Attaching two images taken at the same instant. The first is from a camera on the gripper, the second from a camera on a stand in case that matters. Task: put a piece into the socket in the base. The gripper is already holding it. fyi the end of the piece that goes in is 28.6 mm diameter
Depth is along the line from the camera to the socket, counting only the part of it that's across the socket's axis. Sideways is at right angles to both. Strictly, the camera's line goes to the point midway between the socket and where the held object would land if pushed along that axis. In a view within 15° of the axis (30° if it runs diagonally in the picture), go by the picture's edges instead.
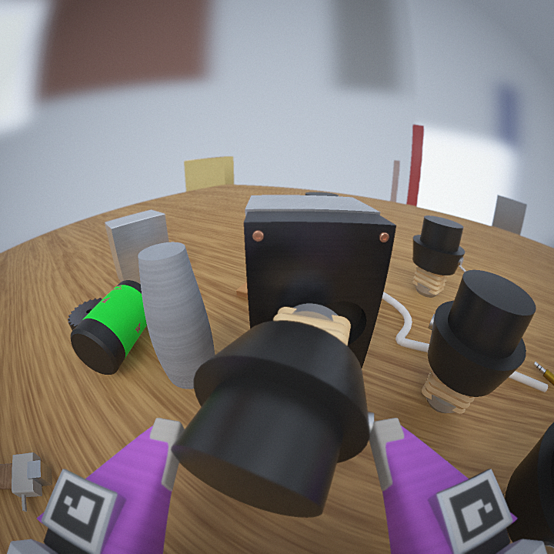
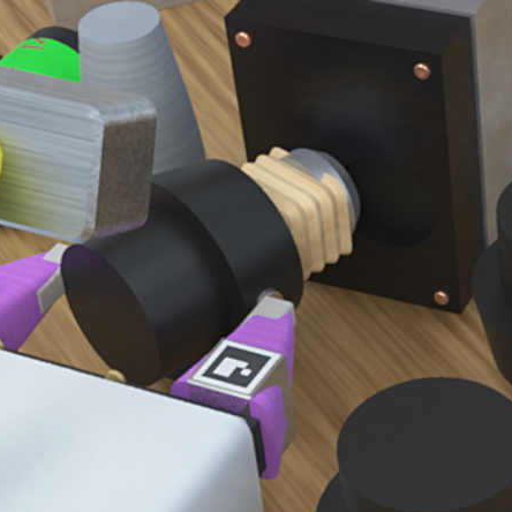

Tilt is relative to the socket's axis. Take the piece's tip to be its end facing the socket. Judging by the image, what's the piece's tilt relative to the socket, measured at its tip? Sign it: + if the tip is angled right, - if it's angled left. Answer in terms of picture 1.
19.9°

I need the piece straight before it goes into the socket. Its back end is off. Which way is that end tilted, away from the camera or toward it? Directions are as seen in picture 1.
Toward the camera.

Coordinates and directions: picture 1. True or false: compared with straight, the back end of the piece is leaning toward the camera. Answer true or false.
true

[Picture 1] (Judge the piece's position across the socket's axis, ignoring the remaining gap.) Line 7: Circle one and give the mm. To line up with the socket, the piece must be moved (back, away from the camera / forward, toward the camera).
Back, away from the camera, 10.5 mm
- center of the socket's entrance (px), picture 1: (337, 327)
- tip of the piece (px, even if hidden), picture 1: (315, 326)
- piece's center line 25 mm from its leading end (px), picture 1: (300, 363)
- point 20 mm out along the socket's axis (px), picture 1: (347, 355)
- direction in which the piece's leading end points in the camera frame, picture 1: [0.34, -0.40, 0.85]
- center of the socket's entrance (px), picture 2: (385, 203)
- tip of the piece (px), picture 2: (332, 188)
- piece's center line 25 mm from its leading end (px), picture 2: (262, 228)
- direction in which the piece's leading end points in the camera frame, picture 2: [0.69, -0.45, 0.56]
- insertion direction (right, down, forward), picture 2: [0.37, -0.60, 0.71]
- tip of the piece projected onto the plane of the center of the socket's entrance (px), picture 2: (342, 175)
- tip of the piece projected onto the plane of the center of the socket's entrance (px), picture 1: (313, 317)

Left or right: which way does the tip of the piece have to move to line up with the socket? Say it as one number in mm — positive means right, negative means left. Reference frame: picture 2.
14.2

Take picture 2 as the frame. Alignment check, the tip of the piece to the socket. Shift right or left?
right

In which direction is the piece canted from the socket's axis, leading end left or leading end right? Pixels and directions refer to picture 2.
right

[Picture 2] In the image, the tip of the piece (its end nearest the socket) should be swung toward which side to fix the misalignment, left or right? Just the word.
left
